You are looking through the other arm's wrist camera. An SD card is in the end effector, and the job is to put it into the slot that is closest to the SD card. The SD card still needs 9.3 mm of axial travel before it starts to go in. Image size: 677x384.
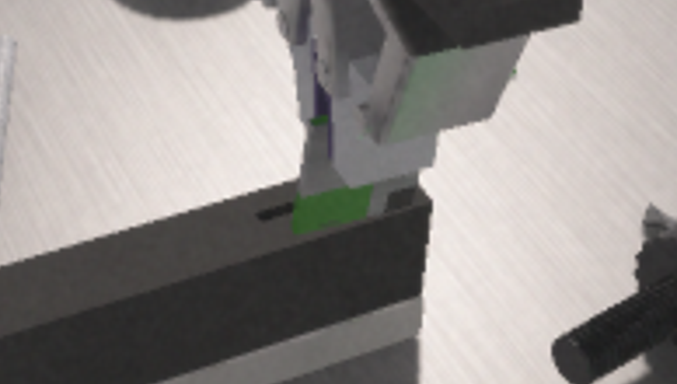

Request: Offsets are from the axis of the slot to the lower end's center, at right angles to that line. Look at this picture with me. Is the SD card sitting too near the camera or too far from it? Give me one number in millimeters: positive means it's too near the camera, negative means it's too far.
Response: +14 mm
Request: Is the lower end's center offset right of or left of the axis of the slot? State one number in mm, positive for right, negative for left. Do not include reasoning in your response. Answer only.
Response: 8
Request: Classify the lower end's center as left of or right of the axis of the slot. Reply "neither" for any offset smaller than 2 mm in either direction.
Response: right
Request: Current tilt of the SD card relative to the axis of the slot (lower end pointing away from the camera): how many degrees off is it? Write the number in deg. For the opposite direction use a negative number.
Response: 10
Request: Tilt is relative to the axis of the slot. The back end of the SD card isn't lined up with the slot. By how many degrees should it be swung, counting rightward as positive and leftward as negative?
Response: -5°
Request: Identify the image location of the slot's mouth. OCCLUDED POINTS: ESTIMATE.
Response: (313, 200)
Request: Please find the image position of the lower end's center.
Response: (351, 216)
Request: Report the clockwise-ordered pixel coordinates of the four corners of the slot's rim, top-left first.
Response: (254, 213), (365, 179), (371, 188), (260, 222)
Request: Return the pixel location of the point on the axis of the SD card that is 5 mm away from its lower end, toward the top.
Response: (354, 201)
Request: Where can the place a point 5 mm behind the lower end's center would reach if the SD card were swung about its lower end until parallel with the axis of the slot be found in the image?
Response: (352, 197)
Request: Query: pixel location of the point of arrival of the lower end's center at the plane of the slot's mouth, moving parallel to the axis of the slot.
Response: (349, 251)
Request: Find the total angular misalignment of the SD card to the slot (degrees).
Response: 11°
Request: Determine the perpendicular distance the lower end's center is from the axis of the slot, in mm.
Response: 16 mm
